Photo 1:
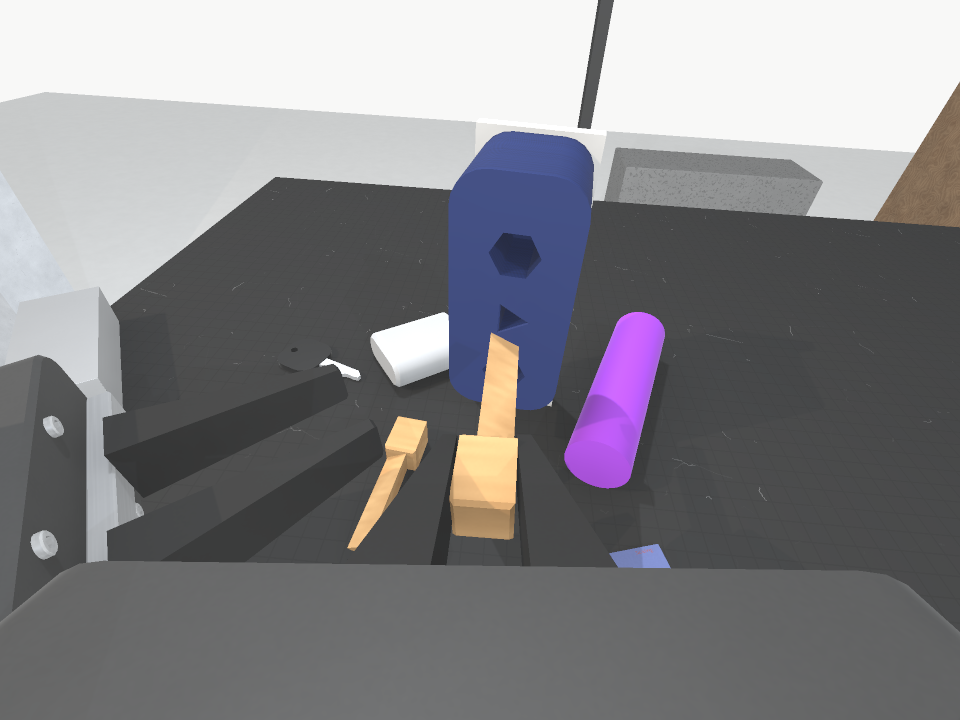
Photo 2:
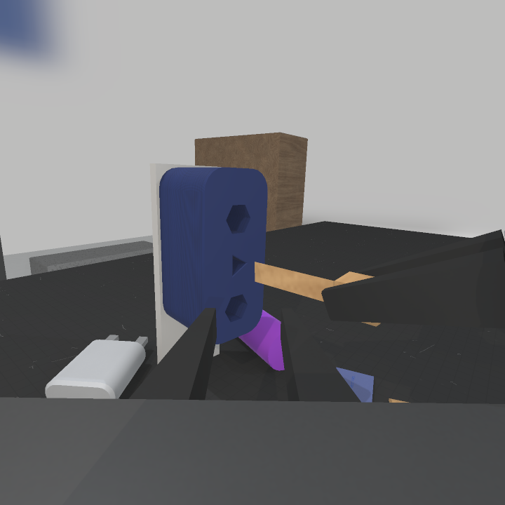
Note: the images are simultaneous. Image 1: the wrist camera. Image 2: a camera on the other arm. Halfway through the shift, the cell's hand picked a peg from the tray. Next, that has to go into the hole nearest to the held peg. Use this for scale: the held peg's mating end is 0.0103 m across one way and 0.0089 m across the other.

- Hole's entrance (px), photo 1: [508, 320]
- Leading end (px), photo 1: [500, 345]
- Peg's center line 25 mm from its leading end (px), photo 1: [494, 401]
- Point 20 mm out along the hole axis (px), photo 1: [498, 356]
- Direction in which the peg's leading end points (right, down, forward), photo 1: [0.09, -0.63, 0.77]
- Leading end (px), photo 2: [258, 270]
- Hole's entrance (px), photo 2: [237, 265]
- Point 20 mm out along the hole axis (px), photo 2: [264, 273]
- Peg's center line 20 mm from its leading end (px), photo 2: [292, 279]
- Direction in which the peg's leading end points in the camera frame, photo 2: [-0.76, -0.17, 0.63]
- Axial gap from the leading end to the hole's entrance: 16 mm
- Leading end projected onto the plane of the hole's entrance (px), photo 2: [237, 263]
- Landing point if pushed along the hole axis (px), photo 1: [508, 318]

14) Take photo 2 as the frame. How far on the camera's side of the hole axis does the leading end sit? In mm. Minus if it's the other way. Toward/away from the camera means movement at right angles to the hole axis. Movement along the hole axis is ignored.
0

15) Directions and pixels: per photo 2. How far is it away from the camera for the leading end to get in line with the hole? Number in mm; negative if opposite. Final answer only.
0

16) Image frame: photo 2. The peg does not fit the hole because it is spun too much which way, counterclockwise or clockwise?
counterclockwise

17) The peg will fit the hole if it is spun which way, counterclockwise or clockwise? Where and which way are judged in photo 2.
clockwise

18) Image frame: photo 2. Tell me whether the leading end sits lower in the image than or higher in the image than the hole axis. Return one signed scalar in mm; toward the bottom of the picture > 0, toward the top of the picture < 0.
-1

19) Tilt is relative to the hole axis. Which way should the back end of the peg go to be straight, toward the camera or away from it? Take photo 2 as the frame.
Toward the camera, by 6°.

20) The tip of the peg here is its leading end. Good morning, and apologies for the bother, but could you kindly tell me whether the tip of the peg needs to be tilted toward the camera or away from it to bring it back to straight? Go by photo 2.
Away

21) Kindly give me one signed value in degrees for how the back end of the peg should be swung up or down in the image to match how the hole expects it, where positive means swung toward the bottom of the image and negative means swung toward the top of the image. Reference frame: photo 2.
+3°

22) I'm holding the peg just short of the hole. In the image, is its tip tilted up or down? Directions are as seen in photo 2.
Down
